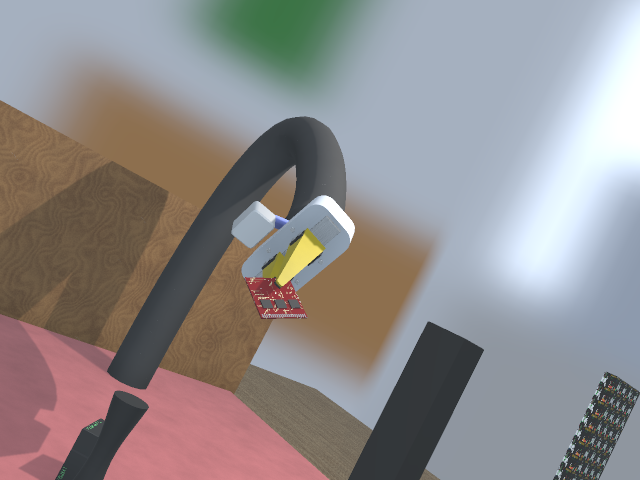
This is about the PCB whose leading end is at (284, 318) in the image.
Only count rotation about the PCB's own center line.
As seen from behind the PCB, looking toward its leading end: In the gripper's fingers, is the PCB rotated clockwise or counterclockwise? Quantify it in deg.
Clockwise, 25°
